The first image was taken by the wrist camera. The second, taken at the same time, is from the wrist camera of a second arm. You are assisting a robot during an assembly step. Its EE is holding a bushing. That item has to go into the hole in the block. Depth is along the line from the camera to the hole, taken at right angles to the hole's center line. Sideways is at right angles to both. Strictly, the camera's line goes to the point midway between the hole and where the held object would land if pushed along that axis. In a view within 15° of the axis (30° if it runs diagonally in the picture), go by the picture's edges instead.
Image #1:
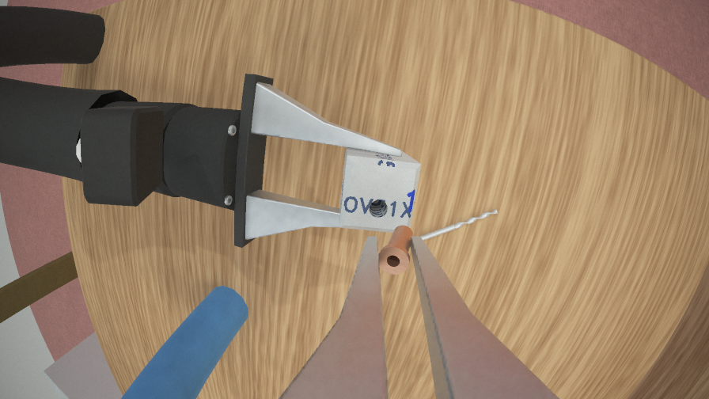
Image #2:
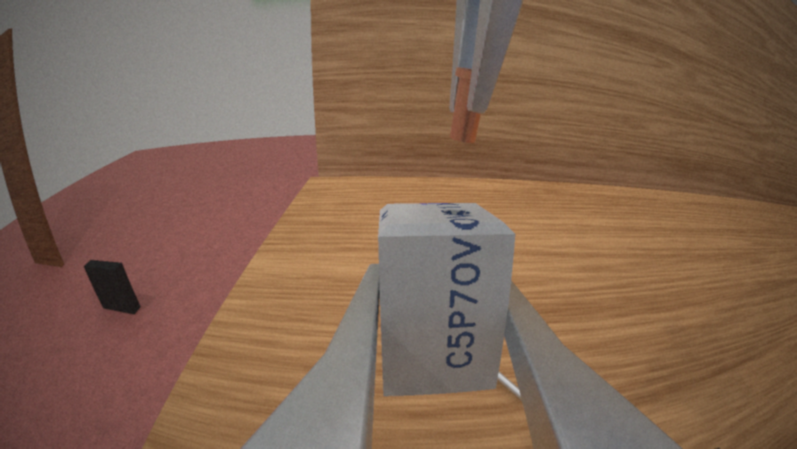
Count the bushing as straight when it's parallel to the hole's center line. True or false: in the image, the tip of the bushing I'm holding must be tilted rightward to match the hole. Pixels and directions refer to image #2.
True
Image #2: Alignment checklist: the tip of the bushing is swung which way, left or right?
left
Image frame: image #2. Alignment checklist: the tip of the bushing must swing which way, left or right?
right
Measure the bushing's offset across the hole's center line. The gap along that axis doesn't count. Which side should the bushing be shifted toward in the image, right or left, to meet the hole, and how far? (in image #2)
Left, 1.1 mm
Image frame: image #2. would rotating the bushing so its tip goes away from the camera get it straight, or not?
no
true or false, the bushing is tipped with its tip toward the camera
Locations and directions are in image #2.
false
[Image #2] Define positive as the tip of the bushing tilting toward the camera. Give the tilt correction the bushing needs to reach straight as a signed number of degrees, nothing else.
17
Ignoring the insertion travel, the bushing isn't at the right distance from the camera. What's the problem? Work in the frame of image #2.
It's too far from the camera.
